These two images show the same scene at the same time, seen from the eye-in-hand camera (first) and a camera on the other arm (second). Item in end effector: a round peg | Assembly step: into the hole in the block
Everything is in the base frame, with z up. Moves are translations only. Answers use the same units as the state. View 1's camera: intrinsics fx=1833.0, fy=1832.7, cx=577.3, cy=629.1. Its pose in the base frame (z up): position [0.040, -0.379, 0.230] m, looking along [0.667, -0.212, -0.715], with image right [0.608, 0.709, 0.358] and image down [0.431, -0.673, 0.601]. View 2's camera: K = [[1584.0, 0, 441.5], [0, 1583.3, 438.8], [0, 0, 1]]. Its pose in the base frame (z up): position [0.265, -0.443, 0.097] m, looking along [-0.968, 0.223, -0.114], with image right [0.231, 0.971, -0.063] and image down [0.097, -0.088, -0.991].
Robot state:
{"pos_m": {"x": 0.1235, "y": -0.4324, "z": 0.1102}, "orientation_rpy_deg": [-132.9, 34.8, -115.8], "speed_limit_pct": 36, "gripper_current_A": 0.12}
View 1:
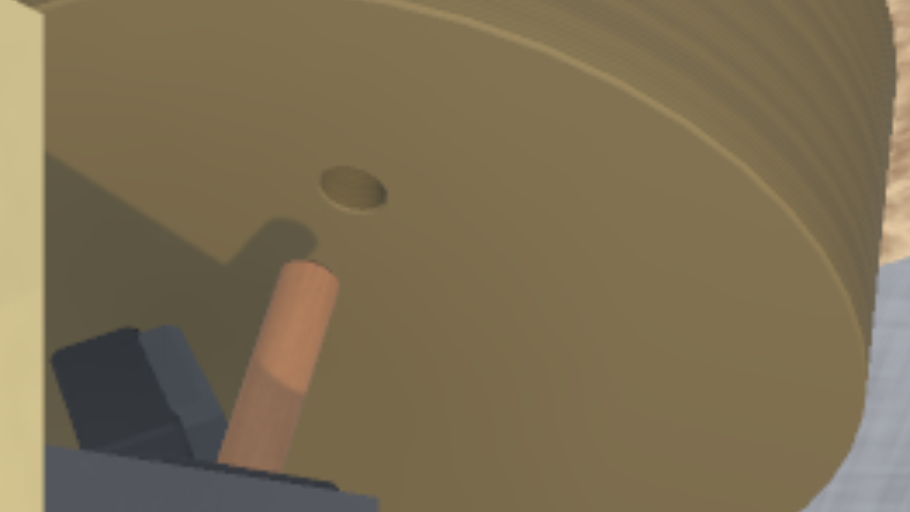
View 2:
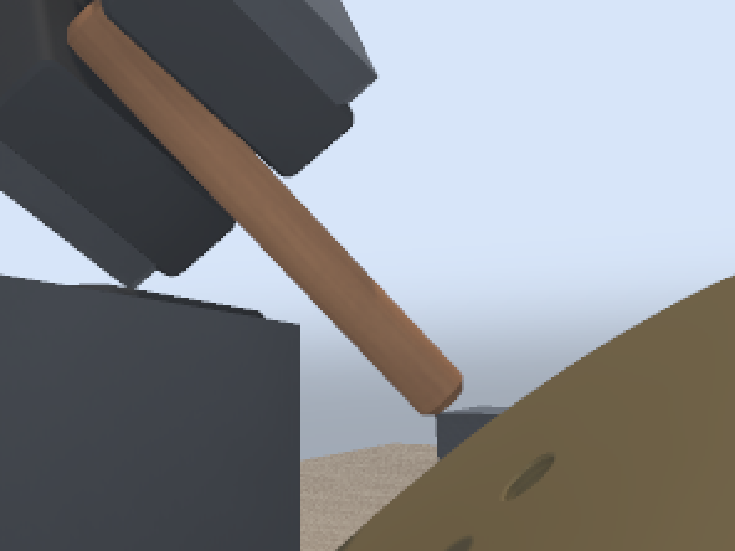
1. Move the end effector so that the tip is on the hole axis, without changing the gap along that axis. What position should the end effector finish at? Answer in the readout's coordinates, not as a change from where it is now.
{"x": 0.1249, "y": -0.4318, "z": 0.1107}
